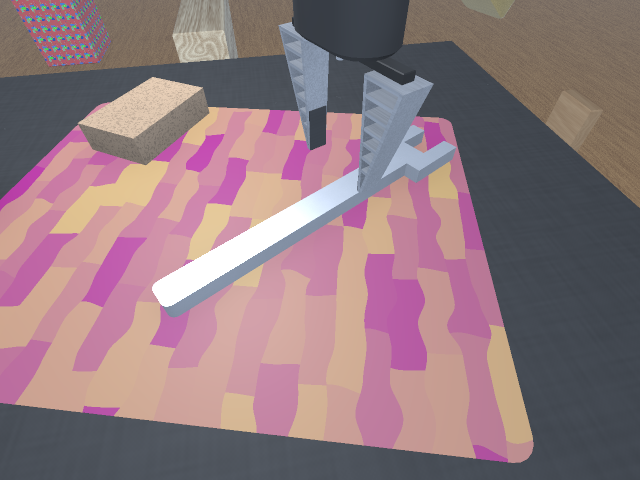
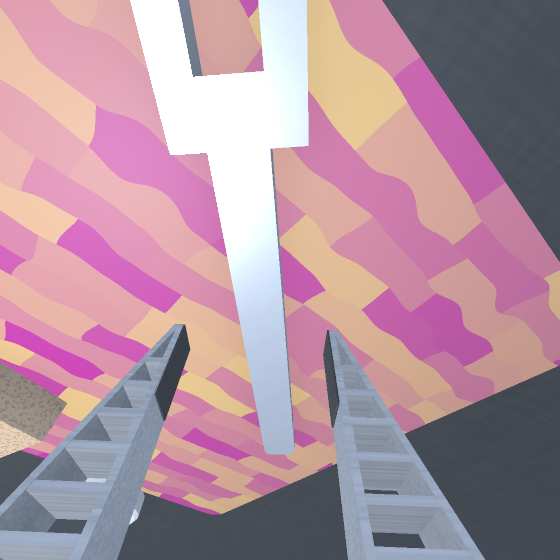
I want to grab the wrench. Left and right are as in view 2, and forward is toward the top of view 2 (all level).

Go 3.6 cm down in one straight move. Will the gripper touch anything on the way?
No.
